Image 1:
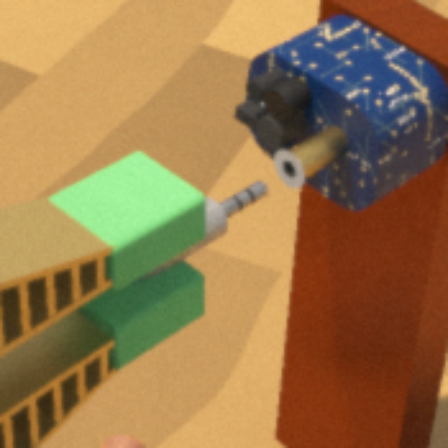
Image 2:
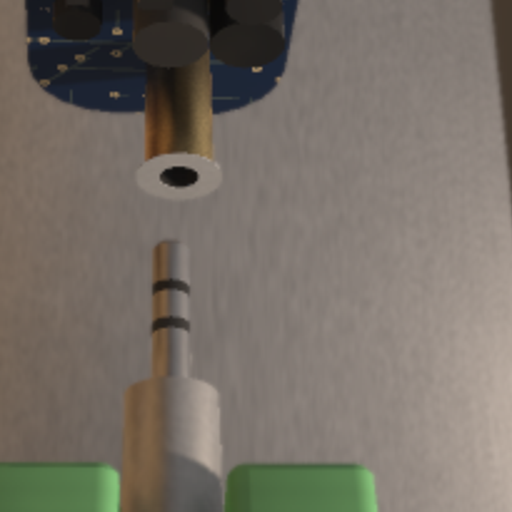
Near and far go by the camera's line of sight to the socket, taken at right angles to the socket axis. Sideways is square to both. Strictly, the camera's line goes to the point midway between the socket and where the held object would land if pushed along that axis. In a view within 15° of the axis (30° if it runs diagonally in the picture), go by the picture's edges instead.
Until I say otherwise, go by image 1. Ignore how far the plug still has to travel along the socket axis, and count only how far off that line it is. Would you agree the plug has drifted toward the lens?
No
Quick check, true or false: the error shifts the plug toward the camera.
False
